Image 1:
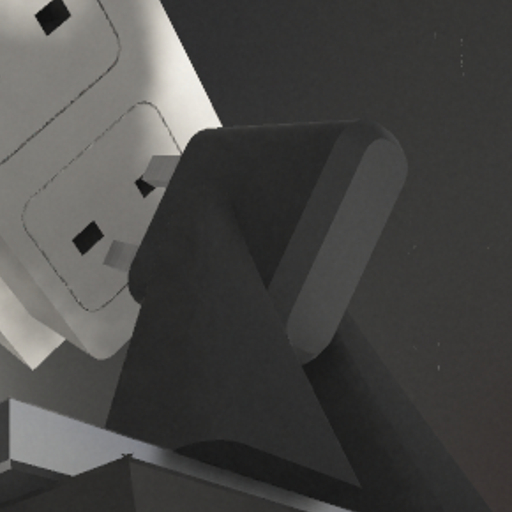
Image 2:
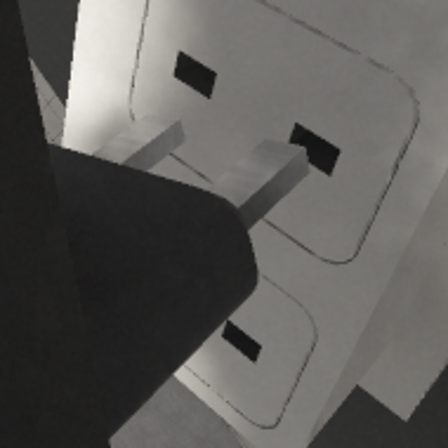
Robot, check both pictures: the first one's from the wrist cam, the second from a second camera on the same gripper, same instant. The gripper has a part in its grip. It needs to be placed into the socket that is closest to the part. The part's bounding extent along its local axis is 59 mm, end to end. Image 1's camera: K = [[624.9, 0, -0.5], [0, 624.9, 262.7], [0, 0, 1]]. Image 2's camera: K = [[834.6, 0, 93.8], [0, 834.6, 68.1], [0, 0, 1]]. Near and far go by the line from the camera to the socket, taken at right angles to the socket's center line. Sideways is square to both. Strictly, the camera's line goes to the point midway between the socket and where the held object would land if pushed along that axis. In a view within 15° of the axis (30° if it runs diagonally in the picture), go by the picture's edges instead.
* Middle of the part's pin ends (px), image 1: (132, 212)
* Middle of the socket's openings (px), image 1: (119, 209)
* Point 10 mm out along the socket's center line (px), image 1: (143, 215)
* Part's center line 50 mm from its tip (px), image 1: (299, 239)
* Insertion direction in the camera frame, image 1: [-0.40, -0.22, 0.89]
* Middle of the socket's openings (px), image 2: (251, 110)
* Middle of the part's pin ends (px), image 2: (225, 138)
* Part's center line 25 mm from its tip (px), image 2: (109, 233)
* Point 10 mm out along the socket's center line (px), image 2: (211, 138)
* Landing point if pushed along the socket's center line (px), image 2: (254, 117)
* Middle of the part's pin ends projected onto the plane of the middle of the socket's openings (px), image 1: (115, 208)
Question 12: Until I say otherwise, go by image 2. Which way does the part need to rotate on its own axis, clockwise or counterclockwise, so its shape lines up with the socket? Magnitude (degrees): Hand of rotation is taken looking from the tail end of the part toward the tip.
Clockwise, 25 degrees
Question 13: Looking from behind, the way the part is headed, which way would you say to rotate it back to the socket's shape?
Clockwise.
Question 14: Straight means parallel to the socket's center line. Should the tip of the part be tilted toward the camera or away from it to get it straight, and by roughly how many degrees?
Away from the camera, 4°
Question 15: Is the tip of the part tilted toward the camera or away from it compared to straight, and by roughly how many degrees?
Toward the camera, 4°
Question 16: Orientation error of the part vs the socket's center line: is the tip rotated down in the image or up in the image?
Up
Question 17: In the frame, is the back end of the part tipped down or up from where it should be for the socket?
down
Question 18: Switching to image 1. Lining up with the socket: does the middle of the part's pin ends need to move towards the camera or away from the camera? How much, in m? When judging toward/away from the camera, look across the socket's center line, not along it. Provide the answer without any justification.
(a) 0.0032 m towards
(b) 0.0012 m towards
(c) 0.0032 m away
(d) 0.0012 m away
d
